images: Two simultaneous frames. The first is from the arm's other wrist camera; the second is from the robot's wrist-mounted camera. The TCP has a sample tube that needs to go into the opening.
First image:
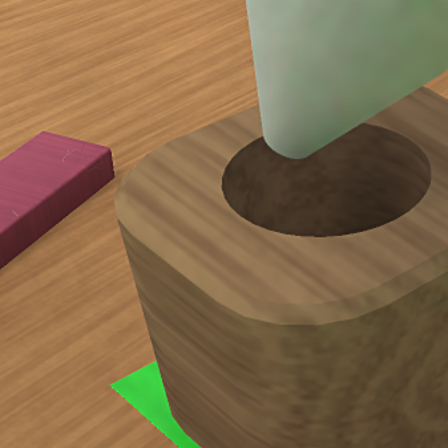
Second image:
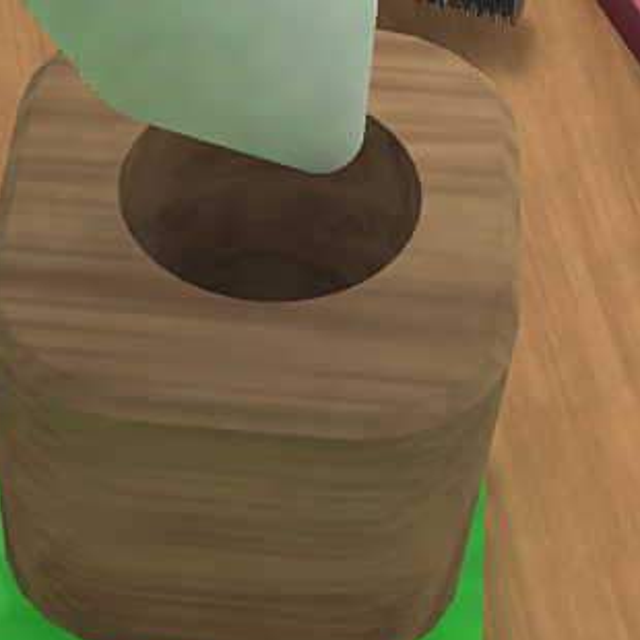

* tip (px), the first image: [288, 139]
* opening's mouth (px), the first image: [328, 175]
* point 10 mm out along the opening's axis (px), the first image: [317, 95]
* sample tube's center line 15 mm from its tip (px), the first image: [336, 38]
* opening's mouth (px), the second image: [269, 189]
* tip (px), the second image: [328, 140]
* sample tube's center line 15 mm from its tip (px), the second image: [250, 21]
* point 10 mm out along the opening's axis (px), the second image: [277, 84]
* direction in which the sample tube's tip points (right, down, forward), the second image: [0.42, 0.33, 0.84]
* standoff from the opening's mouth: 3.5 mm
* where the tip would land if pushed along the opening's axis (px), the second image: [324, 176]
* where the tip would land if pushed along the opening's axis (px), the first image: [292, 167]
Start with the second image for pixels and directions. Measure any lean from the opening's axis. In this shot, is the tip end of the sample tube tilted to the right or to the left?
It's tilted to the right.
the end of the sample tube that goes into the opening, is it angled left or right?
right
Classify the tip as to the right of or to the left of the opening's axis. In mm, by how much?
right, 4.0 mm
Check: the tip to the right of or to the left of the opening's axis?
right
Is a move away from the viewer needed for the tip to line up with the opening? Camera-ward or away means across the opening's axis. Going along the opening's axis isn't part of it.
no
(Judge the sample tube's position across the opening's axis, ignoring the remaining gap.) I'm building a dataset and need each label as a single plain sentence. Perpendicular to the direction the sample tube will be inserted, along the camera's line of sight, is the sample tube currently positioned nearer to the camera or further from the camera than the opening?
It is positioned further from the camera.
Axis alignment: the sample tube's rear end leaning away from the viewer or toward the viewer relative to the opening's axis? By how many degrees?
toward, 15°
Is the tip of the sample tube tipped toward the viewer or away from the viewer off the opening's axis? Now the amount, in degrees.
away, 15°
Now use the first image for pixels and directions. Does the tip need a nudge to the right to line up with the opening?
yes
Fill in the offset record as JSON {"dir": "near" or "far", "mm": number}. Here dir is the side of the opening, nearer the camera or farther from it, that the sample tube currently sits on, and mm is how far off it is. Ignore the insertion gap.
{"dir": "far", "mm": 2.3}
